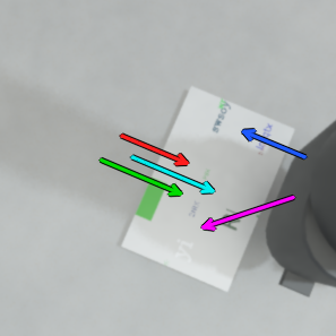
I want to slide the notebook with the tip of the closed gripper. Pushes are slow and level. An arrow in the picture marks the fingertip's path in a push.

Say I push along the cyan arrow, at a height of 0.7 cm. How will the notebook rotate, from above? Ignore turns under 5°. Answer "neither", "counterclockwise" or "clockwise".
neither
